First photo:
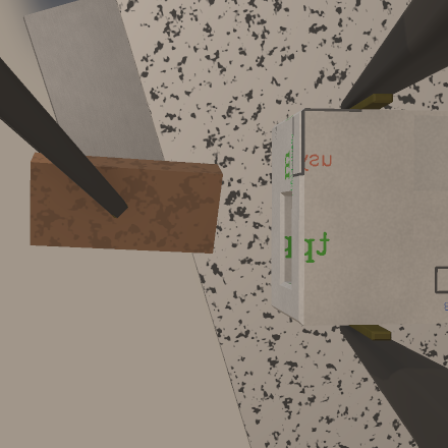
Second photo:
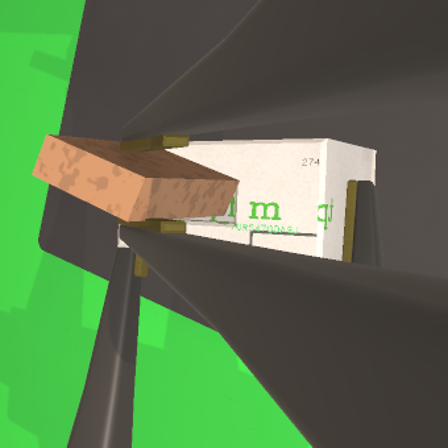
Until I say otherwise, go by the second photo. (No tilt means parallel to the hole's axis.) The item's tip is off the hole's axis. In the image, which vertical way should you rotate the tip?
Down
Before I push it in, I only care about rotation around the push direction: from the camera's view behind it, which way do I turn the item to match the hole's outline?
Counterclockwise
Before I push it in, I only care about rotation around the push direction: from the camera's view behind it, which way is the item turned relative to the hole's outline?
Clockwise
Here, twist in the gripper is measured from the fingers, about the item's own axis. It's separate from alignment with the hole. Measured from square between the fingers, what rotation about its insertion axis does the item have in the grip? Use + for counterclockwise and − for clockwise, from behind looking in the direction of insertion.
-22°
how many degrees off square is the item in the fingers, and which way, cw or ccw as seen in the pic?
22° cw
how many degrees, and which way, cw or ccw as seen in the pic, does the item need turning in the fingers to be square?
22° ccw
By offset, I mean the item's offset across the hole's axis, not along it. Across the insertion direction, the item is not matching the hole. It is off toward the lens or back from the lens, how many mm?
Toward the lens, 7.7 mm.
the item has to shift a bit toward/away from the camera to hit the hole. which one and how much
away, 7.7 mm
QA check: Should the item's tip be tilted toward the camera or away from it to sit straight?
The tip should be tilted 3° toward the camera.
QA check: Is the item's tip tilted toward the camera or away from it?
The tip is tilted 3° away from the camera.
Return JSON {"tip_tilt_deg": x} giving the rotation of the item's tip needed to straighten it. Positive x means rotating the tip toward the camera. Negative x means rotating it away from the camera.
{"tip_tilt_deg": 3}
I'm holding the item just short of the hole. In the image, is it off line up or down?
up
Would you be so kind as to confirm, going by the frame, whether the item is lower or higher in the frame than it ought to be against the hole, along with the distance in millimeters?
Higher, 5.6 mm
